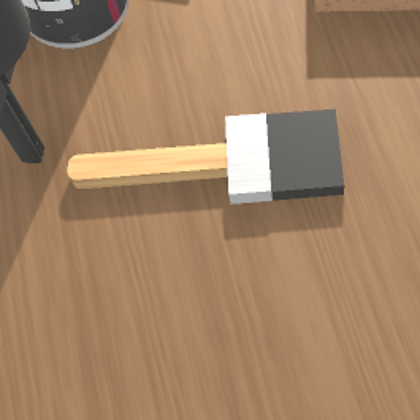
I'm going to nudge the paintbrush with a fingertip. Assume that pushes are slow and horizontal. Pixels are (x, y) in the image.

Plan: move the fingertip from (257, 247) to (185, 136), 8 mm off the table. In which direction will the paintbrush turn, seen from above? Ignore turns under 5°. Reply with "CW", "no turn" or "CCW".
CW

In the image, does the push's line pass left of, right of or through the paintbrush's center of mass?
Left of it

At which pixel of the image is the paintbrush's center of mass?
(237, 159)

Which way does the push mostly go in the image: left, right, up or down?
up
